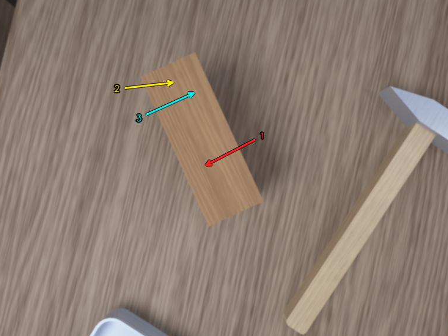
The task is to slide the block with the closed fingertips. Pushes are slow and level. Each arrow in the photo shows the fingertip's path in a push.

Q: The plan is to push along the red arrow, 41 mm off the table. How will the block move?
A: It slides, and turns clockwise by about 35° (seen from above).
